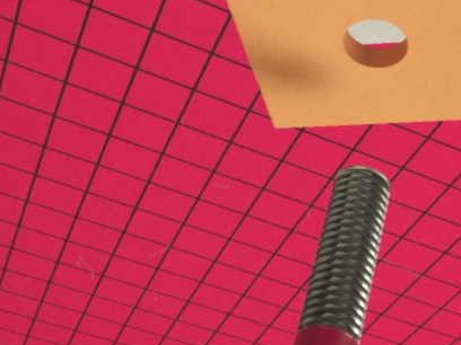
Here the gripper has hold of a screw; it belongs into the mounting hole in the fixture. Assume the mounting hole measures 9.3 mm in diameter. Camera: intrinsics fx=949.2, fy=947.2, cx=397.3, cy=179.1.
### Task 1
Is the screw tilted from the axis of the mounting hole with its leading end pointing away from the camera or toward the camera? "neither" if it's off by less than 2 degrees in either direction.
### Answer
neither

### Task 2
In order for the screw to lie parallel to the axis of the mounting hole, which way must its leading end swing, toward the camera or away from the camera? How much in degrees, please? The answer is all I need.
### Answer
0 degrees

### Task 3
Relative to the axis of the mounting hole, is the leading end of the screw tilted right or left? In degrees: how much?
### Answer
right, 4 degrees

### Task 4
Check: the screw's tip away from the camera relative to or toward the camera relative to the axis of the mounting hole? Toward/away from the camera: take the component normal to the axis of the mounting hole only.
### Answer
away

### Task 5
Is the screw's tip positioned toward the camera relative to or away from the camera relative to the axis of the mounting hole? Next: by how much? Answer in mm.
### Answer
away, 9 mm
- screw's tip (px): [363, 182]
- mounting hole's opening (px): [375, 44]
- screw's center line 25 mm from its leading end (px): [327, 341]
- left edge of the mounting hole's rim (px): [342, 40]
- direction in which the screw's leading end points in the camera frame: [0.15, -0.77, 0.62]
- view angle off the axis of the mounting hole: 44 degrees
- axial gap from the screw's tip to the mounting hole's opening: 17 mm
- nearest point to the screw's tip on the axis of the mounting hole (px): [363, 137]
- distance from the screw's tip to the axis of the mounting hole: 9 mm
